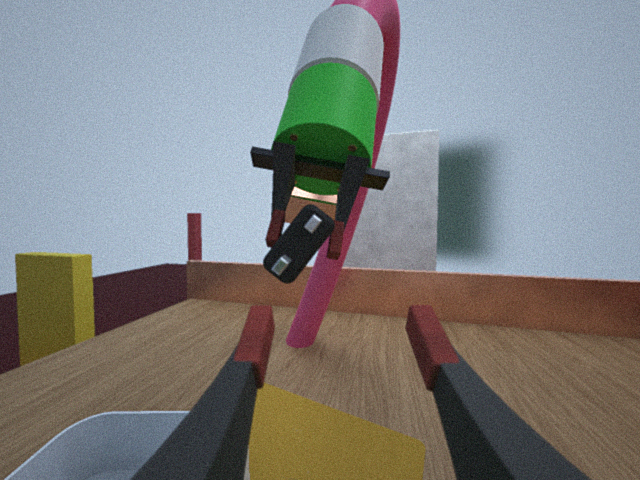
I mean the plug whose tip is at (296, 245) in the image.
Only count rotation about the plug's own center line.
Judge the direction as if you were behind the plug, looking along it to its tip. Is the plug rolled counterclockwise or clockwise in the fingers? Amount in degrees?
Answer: Counterclockwise, 27°
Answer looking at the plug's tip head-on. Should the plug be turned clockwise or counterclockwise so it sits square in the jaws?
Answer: Counterclockwise
